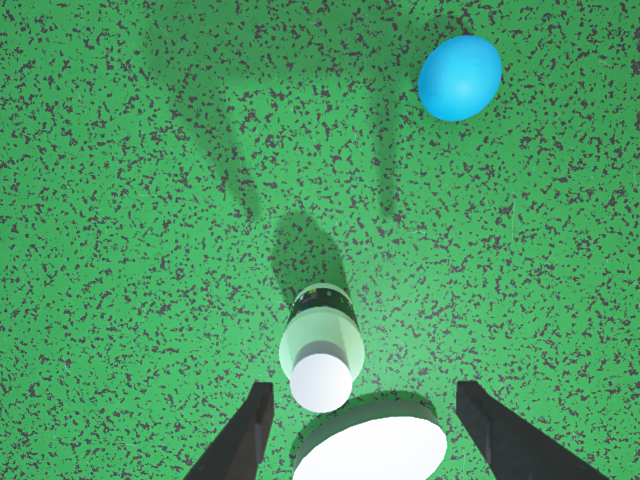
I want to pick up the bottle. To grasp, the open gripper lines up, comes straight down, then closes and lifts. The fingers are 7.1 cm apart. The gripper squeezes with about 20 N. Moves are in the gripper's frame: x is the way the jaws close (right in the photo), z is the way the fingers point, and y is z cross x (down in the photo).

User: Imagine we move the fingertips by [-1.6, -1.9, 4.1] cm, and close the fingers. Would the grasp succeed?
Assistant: No.

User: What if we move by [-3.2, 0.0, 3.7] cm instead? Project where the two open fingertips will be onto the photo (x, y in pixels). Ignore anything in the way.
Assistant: [224, 355] and [362, 354]

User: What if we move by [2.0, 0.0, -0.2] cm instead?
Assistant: [324, 401] and [510, 400]

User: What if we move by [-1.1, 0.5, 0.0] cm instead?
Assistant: [246, 410] and [426, 409]

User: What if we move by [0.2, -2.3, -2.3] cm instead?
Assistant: [266, 374] and [495, 372]

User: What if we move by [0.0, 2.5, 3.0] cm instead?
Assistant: [285, 410] and [428, 409]

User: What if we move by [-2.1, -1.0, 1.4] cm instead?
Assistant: [230, 357] and [393, 356]

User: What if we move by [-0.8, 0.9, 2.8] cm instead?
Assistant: [267, 380] and [413, 379]
